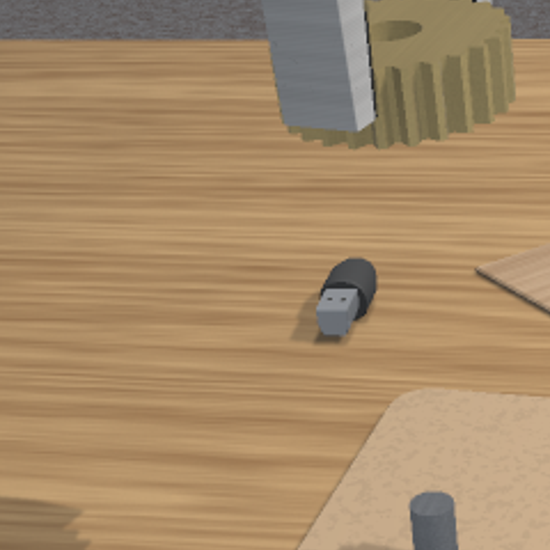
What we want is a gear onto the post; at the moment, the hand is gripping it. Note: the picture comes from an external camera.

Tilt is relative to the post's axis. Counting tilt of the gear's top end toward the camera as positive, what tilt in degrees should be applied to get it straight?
-2°
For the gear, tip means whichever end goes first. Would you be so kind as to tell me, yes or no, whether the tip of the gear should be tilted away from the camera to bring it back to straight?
No
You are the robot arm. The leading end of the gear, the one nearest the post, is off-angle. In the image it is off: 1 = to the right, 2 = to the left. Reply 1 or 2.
1
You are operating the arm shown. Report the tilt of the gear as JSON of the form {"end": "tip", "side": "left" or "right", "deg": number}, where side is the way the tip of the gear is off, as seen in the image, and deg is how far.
{"end": "tip", "side": "right", "deg": 2}
